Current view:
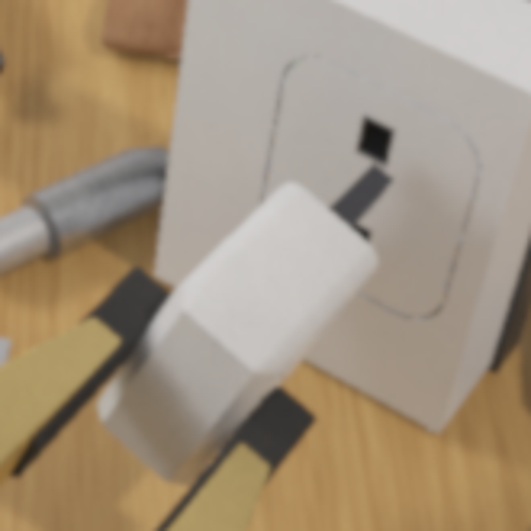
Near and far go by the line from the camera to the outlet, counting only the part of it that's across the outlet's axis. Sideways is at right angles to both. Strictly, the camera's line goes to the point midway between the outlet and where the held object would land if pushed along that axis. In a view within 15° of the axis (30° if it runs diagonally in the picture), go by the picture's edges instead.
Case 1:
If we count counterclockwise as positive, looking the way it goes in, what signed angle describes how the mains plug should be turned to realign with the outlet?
18°
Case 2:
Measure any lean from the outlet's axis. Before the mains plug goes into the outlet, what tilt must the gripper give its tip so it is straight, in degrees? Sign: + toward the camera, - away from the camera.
+3°
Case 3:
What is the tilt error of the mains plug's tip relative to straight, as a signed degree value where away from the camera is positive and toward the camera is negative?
+3°
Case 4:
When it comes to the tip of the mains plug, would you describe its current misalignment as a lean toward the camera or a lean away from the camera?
Away
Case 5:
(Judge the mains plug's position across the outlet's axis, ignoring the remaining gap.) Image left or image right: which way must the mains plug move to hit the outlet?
Image left
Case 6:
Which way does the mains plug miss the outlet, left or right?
right
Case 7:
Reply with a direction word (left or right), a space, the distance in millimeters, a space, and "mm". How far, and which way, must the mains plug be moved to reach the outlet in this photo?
left 1 mm
